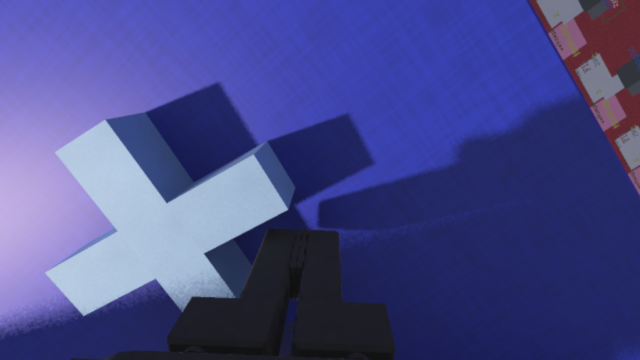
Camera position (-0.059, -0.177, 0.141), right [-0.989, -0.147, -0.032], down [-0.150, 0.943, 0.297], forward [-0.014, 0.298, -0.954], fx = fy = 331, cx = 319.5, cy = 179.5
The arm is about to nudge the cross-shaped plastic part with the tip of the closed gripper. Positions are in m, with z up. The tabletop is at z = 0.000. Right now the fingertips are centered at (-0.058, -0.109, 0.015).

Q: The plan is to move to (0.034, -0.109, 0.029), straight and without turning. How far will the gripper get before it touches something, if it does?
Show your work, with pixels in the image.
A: Path of the gripper's tip: (302, 242) to (59, 224)
Height above the table: 0.015 m to 0.029 m
After 0.012 m, a finger hits the cross-shaped plastic part at (239, 227).
Answer: About 0.012 m

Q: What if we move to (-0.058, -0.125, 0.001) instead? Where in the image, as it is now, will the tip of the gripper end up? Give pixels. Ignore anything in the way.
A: (310, 195)
